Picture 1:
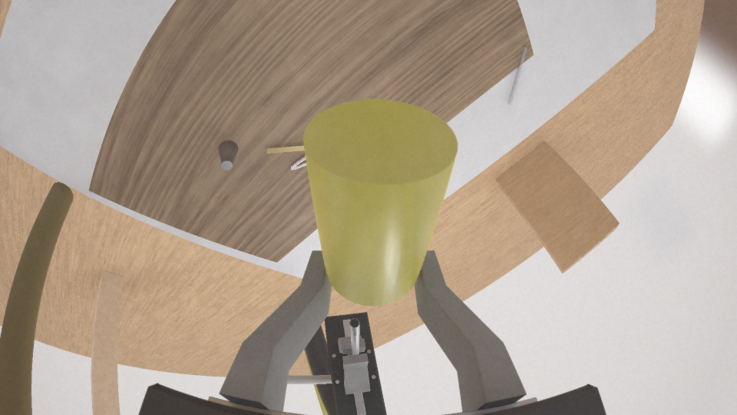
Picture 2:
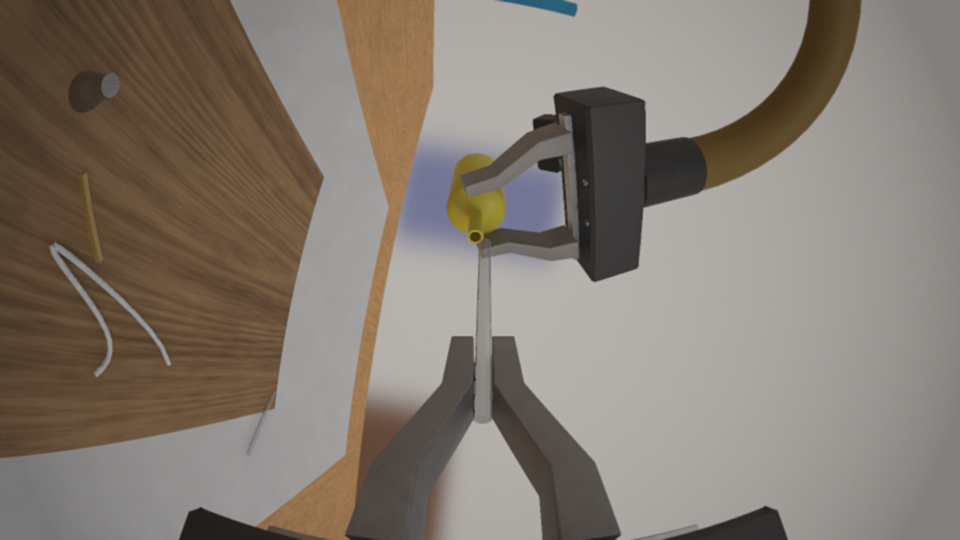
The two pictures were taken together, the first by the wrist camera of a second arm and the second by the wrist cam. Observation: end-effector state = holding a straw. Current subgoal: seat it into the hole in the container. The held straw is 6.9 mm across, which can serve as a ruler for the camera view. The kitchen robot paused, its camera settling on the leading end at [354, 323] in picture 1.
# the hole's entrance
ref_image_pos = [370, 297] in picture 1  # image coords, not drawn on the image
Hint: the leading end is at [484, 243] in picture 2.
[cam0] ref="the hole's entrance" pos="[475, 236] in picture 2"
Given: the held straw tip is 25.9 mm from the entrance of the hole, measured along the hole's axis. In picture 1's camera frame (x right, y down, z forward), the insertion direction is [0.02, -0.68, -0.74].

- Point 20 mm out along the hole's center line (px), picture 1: [369, 309]
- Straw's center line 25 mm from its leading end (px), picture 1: [354, 333]
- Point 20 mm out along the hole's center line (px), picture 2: [474, 253]
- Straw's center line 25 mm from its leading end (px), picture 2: [484, 267]
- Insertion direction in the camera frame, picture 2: [0.00, -0.58, 0.81]
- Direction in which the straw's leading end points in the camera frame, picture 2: [0.02, -0.58, 0.82]
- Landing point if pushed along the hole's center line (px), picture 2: [484, 222]
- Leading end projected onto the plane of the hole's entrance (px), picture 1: [353, 309]

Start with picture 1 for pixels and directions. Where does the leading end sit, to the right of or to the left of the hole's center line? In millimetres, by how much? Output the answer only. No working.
9.8 mm left

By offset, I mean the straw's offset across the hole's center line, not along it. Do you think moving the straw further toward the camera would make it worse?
Yes

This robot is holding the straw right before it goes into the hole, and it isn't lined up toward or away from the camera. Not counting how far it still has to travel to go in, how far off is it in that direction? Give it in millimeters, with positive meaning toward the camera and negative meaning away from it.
+7.8 mm

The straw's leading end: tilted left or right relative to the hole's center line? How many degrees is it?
1° right

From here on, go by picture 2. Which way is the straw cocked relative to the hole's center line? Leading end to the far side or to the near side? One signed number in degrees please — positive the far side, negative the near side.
0
